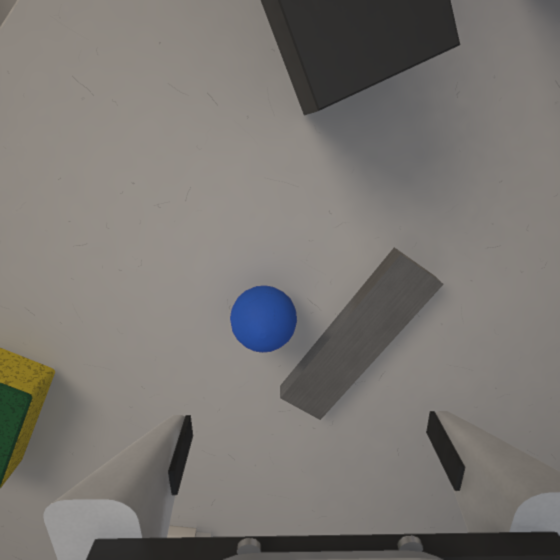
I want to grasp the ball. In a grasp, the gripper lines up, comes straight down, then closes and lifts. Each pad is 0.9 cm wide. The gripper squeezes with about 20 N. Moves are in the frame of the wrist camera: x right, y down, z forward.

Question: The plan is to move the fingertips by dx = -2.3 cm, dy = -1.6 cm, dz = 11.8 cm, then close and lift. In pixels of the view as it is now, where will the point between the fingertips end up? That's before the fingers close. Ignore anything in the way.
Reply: [260, 330]

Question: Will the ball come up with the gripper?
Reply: No.

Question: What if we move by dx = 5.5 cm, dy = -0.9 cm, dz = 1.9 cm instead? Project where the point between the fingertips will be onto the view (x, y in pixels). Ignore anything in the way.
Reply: [445, 381]

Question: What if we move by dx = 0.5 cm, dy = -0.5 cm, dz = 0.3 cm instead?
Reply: [325, 404]

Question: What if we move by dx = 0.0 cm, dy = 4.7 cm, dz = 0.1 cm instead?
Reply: [309, 558]

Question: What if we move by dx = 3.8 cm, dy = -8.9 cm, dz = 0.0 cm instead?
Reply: [421, 162]

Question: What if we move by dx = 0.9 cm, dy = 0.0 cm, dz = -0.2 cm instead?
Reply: [338, 425]

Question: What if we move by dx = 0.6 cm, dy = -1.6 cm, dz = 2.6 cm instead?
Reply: [320, 360]

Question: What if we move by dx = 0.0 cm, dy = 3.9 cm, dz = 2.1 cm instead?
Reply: [305, 501]

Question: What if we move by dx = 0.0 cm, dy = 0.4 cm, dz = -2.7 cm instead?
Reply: [317, 473]
